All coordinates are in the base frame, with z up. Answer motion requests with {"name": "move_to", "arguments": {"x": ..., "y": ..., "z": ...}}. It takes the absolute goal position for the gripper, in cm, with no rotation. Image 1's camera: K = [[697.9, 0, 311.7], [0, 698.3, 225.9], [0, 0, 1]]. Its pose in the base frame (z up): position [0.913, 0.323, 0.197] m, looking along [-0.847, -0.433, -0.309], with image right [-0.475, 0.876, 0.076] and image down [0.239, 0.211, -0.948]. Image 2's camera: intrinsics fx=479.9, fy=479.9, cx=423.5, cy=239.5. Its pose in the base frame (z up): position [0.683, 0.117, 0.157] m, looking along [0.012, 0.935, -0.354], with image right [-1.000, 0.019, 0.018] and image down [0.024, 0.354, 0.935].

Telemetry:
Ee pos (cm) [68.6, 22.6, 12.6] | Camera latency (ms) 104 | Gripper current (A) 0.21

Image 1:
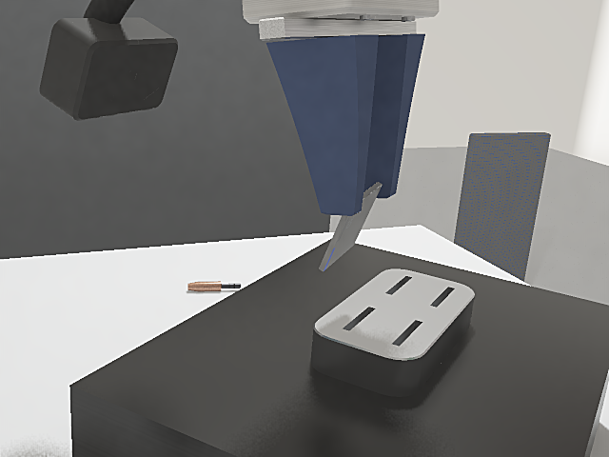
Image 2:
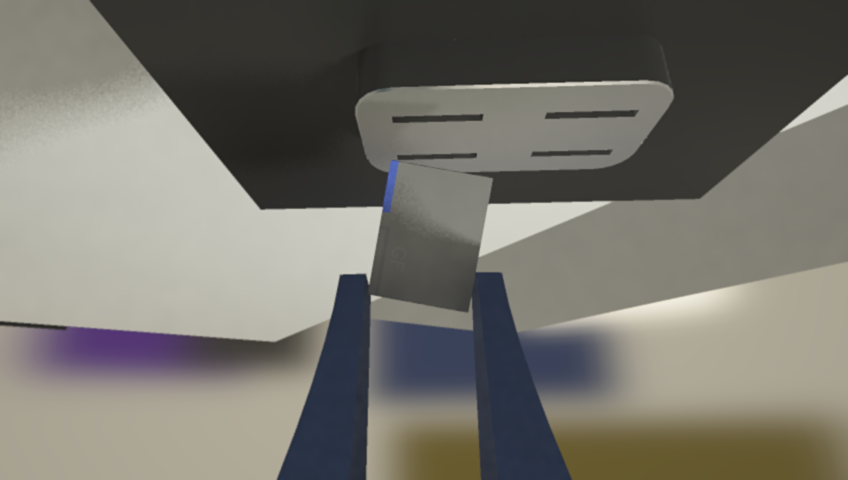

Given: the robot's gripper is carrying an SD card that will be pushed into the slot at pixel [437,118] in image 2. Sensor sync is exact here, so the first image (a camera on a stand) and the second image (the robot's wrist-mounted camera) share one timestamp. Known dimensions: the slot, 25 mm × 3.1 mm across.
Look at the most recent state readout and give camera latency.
104 ms
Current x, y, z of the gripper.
[68.6, 22.6, 12.6]
